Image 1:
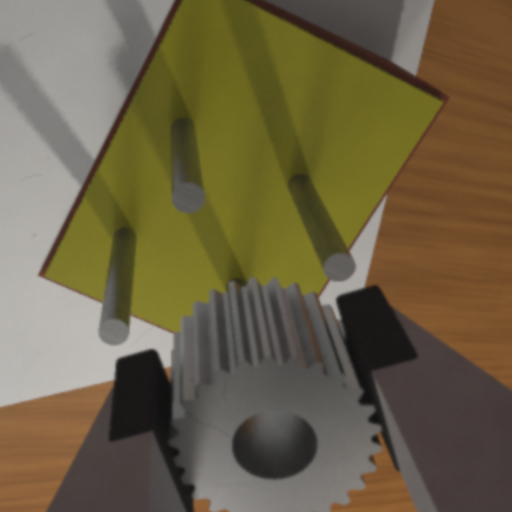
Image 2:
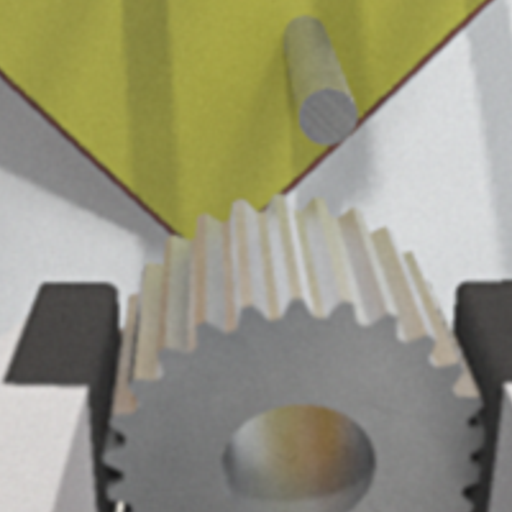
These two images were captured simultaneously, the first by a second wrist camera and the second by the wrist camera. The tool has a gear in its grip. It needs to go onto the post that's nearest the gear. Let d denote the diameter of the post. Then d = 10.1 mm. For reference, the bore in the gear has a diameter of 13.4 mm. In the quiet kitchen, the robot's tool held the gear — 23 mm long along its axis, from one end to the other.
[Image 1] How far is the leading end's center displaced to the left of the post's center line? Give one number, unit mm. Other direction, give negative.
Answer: -11.0

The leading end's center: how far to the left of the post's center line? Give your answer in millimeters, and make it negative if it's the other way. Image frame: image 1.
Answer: -11.0

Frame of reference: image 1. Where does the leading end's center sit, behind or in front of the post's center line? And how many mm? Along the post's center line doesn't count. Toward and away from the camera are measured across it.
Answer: 2.5 mm in front

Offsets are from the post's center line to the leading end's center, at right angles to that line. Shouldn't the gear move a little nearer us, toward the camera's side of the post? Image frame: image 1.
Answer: No

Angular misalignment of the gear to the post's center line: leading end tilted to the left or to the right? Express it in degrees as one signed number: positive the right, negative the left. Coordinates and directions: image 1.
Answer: 2
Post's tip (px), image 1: (188, 197)
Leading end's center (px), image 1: (259, 355)
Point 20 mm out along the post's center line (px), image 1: (190, 227)
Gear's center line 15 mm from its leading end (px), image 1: (268, 411)
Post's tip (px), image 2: (328, 117)
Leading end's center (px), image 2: (281, 343)
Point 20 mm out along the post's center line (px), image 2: (338, 153)
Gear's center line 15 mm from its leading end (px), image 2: (292, 421)
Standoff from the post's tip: 81.1 mm
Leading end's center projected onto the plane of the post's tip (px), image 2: (262, 120)
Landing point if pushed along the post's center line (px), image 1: (223, 185)
